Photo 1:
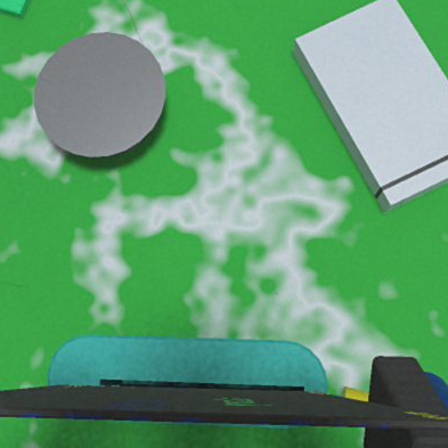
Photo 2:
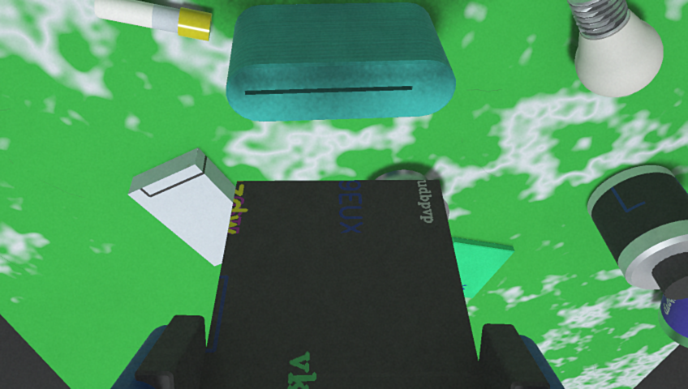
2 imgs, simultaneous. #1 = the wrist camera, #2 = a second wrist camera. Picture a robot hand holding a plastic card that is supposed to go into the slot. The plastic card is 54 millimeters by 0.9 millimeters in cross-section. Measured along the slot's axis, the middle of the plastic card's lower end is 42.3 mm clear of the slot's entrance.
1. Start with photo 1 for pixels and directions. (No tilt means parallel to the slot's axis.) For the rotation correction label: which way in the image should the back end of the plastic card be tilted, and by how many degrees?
Left, 4°

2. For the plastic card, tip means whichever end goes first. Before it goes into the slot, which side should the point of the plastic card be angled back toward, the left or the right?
It should be angled back toward the right.

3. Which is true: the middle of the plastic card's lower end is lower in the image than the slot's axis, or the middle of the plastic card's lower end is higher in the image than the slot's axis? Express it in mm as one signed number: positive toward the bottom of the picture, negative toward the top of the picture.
0.1

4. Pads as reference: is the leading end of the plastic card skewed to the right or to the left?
right

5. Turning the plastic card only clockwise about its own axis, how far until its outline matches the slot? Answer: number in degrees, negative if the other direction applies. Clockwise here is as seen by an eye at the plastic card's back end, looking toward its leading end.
1

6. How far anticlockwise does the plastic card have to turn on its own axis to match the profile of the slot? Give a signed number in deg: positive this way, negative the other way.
-1
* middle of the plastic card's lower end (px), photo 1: (187, 390)
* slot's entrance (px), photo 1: (200, 385)
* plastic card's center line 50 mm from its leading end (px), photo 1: (177, 400)
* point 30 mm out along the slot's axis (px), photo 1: (190, 388)
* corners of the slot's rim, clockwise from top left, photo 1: (102, 379), (301, 386), (301, 393), (102, 385)
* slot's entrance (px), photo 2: (329, 90)
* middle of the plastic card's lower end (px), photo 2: (338, 180)
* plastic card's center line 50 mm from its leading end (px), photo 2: (341, 357)
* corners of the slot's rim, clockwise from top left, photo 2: (246, 90), (410, 85), (410, 90), (247, 94)
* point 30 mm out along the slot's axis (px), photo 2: (336, 151)
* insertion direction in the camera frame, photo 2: [-0.08, -0.72, 0.69]
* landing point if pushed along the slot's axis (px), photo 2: (329, 89)
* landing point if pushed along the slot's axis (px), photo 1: (201, 386)
